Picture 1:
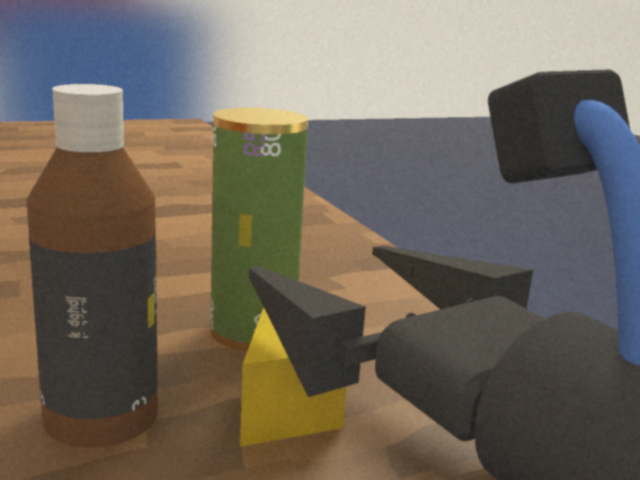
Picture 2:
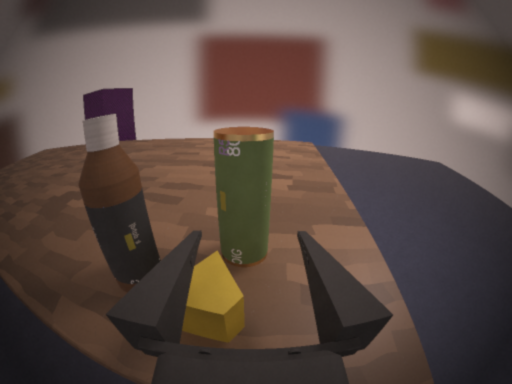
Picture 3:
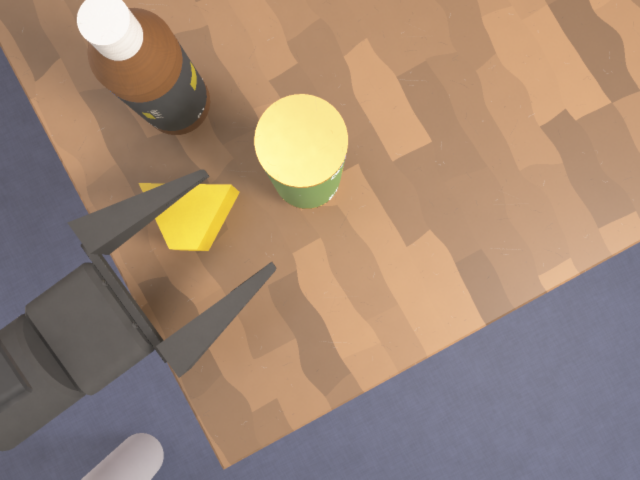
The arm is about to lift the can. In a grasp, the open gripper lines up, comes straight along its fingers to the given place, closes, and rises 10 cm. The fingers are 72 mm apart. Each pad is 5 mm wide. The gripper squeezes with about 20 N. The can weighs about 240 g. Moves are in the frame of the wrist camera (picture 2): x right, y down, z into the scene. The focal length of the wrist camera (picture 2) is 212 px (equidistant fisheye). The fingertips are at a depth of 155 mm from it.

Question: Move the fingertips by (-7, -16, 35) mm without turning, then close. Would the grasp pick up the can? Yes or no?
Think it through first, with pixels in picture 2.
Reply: Open fingertips: (204, 208) and (283, 208)
Their height above the table: 67 mm
Way in: clear.
The fingers overlap it by 7 mm from their tips.
They meet a corner or a slope.
That's too steep for friction to hold.
Answer: No

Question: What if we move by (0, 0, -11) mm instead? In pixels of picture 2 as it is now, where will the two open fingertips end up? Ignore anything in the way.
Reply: (198, 235) and (300, 236)
